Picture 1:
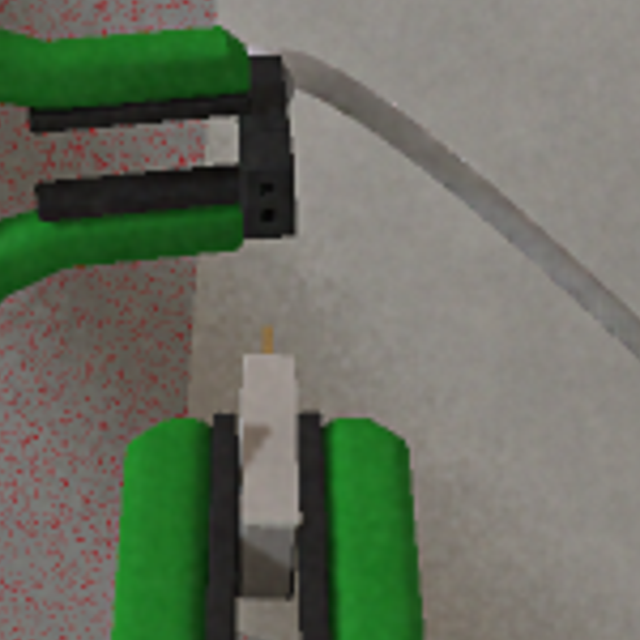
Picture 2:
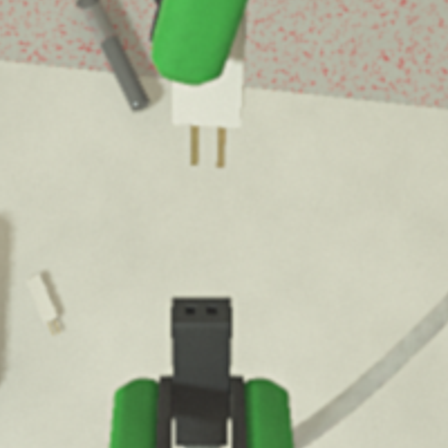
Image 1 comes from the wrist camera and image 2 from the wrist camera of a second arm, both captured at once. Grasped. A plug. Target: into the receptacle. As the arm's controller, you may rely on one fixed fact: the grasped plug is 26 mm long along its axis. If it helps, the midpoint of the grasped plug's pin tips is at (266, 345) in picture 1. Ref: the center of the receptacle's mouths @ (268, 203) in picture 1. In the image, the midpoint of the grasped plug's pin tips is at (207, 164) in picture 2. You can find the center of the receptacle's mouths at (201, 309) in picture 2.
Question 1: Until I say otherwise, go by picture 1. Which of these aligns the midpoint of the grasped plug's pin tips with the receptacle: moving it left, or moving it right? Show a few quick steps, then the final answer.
Tip at (266, 345), receptacle at (268, 203)
Gap along the axis ≈ 23.2 mm
Pushed straight in, it lands at (257, 209)
Its miss has a component of 11.7 px left
Scale that way ≈ 11.61 px/mm
Offset = 11.7 / 11.61 = 1.0 mm
=> Right

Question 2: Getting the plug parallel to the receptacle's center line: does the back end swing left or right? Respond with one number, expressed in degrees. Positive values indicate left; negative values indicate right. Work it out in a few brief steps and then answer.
Tip at (266, 345)
20 mm back along its center line: (267, 504)
If it were straight, that would be at (276, 502)
The difference has a component of 9.6 px left
At about 15.55 px/mm, that's 9.6 / 15.55 = 0.6 mm
Its back end leans asin(0.6 / 20) = 2° that way, so its tip points right
=> -2

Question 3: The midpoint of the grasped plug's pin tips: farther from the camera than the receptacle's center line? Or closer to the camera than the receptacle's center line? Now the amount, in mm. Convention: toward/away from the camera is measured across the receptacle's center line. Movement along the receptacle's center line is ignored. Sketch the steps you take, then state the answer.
Picture 1: tip at (266, 345), receptacle at (268, 203)
Picture 2: tip at (207, 164), receptacle at (201, 309)
Let g be the gap along the axis, d the offset away from picture 1's camera, and s the offset to the right in picture 1
s ≈ -1.0 mm
In picture 1 it looks 10.6 mm out along the axis: 0.43 g + 0.9 d + 0.01 s = 10.6
In picture 2 it looks 14.0 mm out along the axis: 0.64 g + 0.03 d + 0.77 s = 14.0
Solving: g = 23.0 mm, d = 0.8 mm
=> 0.8 mm farther

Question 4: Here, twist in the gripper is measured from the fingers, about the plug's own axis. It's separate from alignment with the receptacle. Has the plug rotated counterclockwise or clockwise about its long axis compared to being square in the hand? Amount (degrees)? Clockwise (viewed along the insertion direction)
4 degrees clockwise

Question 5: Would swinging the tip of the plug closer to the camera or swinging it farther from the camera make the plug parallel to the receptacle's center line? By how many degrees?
0 degrees

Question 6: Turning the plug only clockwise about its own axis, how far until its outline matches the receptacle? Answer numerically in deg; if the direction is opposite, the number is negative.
-5
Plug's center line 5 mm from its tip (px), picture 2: (208, 124)
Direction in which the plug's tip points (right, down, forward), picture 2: [-0.01, 0.65, 0.76]
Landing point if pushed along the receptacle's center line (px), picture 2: (206, 316)
